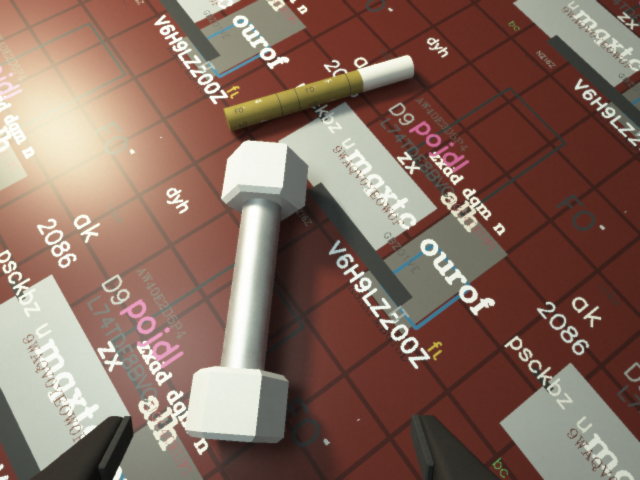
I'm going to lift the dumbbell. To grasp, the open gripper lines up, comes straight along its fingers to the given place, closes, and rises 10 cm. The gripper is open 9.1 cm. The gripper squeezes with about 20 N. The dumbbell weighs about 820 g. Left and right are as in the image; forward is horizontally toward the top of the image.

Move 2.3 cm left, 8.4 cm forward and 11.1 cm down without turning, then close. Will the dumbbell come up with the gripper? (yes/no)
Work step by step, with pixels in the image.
Open fingertips: [173, 276] and [326, 277]
Their height above the table: 1.9 cm
Way in: clear.
The fingers overlap it by 2.4 cm from their tips.
Width at the pads: 2.4 cm
Once gripped, the pads press on it about 5° from head-on.
Weight: about 820 g
Center of mass: [252, 284]
The pads can hold that.
Answer: yes

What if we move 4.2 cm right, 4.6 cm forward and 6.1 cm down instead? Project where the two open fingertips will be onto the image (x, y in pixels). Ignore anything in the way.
[276, 322] and [466, 322]

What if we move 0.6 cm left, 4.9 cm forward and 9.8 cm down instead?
[190, 331] and [357, 331]
